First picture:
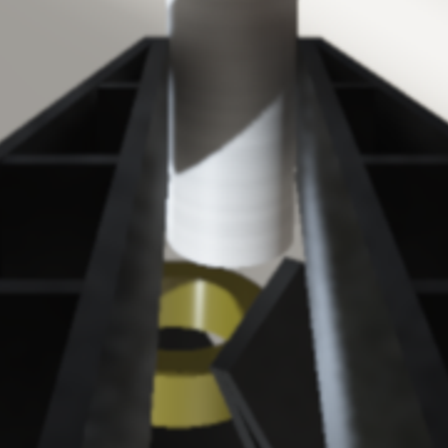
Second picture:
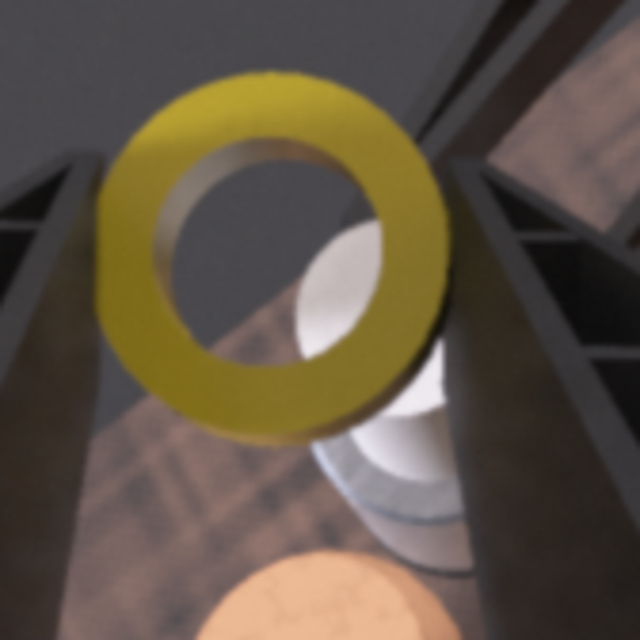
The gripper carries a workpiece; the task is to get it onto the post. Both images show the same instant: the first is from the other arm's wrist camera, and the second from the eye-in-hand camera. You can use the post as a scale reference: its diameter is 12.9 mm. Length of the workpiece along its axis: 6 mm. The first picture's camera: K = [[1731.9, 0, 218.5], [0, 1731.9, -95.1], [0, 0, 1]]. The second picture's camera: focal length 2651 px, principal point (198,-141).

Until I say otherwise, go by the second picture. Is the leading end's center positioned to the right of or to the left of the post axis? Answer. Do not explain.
Left
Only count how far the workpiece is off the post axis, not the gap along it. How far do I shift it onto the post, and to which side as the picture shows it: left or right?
6.2 mm to the right
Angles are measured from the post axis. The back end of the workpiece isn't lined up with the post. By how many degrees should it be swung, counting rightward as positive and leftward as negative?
+2°
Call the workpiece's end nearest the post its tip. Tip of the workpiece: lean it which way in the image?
Left
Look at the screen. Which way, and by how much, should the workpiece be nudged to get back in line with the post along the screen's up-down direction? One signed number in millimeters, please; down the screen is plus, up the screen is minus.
+1.2 mm
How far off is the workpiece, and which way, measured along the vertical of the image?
1.2 mm toward the top
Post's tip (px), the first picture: (230,235)
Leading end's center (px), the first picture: (177,313)
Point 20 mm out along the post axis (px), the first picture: (229,403)
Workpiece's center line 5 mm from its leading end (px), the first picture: (175,353)
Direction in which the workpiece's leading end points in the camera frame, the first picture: [0.04, -0.94, -0.34]
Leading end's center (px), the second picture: (281,268)
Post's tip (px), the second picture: (393,316)
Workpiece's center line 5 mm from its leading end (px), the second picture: (269,253)
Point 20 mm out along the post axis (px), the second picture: (370,257)
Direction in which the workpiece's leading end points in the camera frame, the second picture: [0.18, 0.33, 0.93]
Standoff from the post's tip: 1.10 cm
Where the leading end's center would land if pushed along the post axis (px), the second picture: (298,300)
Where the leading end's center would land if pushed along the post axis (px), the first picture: (177,220)
